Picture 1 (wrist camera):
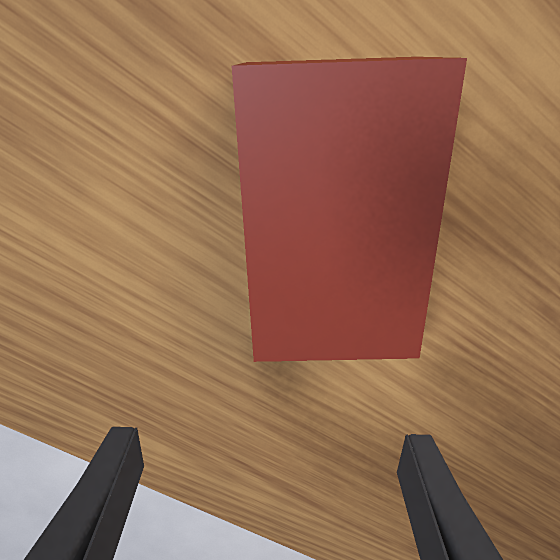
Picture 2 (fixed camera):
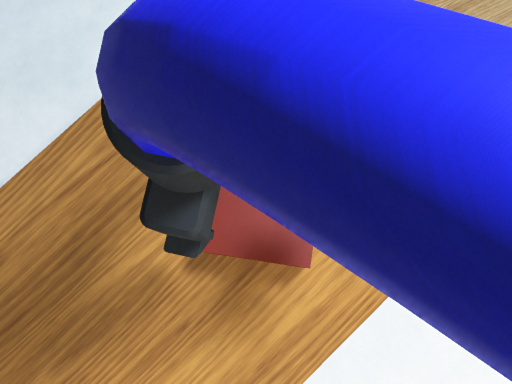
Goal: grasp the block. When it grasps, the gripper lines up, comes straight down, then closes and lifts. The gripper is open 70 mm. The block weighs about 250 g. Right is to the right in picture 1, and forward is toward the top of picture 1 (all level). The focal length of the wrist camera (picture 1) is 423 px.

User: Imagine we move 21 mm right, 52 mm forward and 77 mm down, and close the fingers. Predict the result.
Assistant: It's held firmly, and lifts cleanly.

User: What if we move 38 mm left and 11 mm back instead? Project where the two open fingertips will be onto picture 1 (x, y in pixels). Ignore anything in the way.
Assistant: [12, 474] and [261, 480]

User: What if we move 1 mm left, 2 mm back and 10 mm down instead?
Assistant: [148, 425] and [389, 431]

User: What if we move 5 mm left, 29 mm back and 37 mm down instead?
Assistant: [169, 420] and [354, 424]
